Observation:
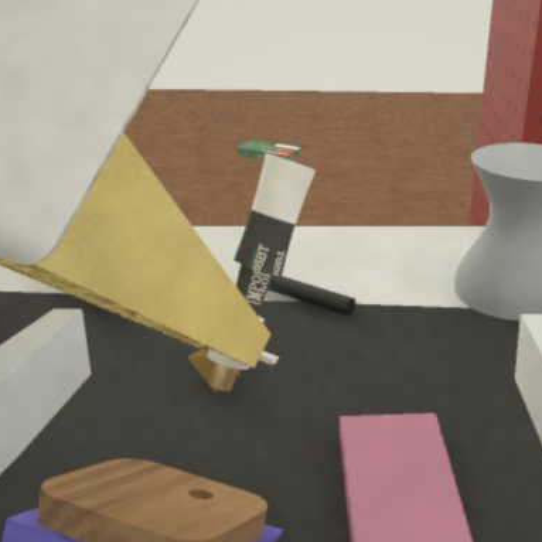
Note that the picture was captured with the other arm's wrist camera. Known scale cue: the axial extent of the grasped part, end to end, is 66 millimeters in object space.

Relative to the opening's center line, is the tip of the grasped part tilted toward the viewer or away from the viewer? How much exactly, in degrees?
Away, 4°
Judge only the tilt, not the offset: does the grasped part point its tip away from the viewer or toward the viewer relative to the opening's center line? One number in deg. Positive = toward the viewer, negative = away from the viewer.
-4
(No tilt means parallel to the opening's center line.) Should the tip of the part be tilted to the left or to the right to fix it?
The tip should be tilted to the right.
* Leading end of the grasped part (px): (220, 387)
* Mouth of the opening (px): (201, 494)
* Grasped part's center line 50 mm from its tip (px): (273, 217)
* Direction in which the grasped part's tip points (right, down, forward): [-0.32, 0.93, 0.17]
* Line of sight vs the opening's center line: 70°
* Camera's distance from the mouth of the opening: 23.0 cm
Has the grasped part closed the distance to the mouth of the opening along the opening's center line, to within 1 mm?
No
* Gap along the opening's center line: 33.0 mm
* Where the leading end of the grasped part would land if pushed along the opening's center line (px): (201, 497)
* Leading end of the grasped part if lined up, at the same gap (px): (219, 385)
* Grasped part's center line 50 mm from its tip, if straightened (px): (250, 211)
